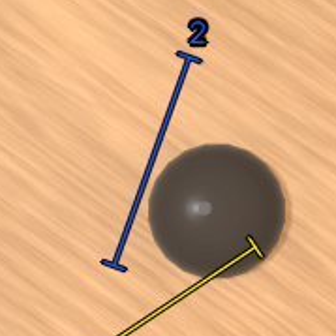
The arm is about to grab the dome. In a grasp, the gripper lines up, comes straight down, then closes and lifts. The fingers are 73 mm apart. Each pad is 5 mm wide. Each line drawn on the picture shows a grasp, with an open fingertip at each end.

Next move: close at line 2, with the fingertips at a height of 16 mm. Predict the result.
The fingers miss it, and close on air.
